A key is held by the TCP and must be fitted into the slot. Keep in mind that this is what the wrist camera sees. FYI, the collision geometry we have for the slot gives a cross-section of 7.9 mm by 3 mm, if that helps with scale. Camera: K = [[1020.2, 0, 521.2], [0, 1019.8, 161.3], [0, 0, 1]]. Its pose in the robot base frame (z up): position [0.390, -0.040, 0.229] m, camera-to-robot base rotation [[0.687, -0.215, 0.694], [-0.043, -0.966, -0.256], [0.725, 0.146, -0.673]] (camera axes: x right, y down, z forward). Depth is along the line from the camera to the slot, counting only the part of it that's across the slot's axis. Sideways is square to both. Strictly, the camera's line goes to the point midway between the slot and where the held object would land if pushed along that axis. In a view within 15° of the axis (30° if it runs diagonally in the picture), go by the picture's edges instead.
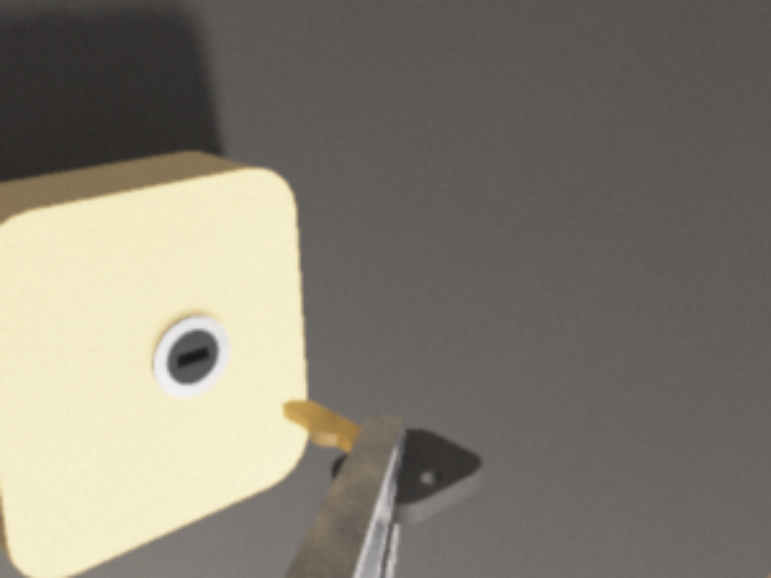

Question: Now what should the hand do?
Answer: It's lined up and straight, so slide it straight in.
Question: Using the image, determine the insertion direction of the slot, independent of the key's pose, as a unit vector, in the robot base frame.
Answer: [0.00, 0.00, -1.00]
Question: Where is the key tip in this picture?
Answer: [286, 407]
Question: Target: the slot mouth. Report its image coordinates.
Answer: [193, 357]
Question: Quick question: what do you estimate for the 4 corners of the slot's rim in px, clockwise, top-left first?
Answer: [176, 356], [208, 345], [209, 358], [177, 368]
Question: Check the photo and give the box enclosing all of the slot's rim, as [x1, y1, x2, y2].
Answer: [176, 345, 209, 368]
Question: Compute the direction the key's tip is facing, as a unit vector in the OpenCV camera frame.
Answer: [-0.73, -0.15, 0.67]
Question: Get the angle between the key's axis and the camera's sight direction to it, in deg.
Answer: 40
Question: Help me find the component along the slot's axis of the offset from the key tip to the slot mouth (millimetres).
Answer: 38
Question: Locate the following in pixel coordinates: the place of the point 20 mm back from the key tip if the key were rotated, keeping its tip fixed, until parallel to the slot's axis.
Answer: [345, 439]
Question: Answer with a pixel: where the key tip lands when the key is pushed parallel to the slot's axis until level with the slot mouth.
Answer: [193, 356]
